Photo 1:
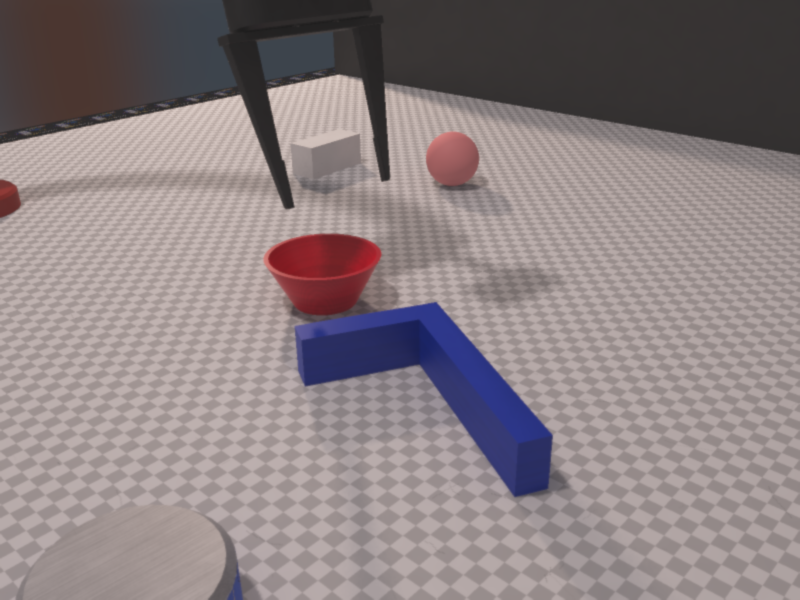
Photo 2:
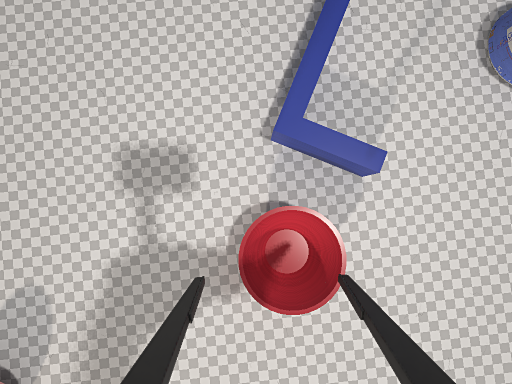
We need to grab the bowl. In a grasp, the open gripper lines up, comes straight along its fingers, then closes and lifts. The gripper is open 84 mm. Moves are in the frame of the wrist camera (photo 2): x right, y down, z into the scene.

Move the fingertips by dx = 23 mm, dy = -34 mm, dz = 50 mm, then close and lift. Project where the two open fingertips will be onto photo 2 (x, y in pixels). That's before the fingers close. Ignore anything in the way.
[245, 217] and [345, 216]

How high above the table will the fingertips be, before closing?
32 mm

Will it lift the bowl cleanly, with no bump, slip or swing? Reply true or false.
false

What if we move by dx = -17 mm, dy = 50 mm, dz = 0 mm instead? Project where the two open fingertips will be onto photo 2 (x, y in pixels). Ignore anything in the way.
[177, 358] and [310, 356]
